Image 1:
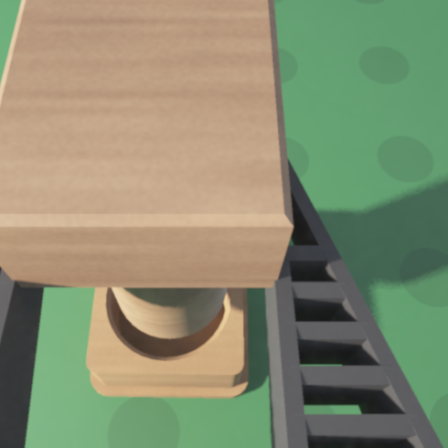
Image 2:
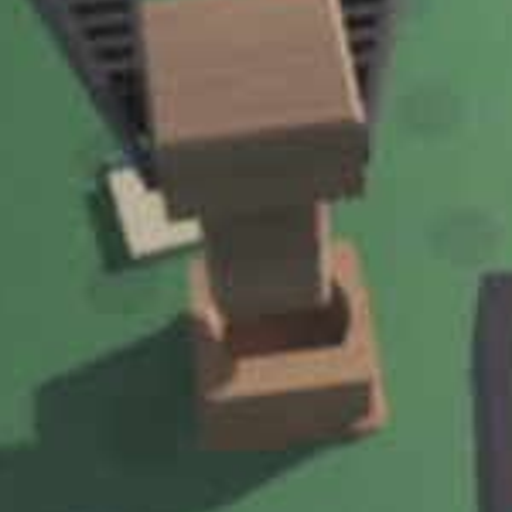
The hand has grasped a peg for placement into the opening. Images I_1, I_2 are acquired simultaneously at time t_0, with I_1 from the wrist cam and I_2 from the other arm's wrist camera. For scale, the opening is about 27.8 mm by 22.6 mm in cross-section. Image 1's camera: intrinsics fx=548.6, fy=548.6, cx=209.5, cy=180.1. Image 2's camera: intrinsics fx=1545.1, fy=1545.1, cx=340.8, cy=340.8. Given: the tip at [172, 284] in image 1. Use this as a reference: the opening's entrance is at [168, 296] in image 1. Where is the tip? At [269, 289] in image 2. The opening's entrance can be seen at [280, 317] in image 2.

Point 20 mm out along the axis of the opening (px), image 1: [162, 265]
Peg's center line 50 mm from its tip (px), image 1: [151, 165]
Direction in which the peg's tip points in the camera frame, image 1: [0.00, 0.51, 0.86]
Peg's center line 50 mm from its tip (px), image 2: [252, 123]
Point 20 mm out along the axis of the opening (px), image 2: [274, 259]
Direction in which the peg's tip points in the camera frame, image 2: [0.02, 0.55, 0.83]
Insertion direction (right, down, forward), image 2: [0.02, 0.55, 0.83]
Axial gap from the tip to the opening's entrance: 0.0096 m
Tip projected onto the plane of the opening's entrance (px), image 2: [272, 316]
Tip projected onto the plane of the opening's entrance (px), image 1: [174, 298]

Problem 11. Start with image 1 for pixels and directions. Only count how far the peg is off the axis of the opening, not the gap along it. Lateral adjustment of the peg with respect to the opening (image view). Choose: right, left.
Left
